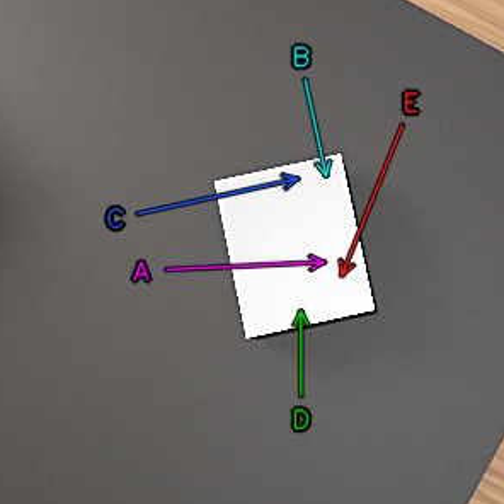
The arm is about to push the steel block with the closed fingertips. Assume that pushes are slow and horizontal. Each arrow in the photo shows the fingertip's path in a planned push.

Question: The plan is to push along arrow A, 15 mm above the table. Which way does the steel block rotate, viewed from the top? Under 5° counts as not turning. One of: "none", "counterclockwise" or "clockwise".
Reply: counterclockwise
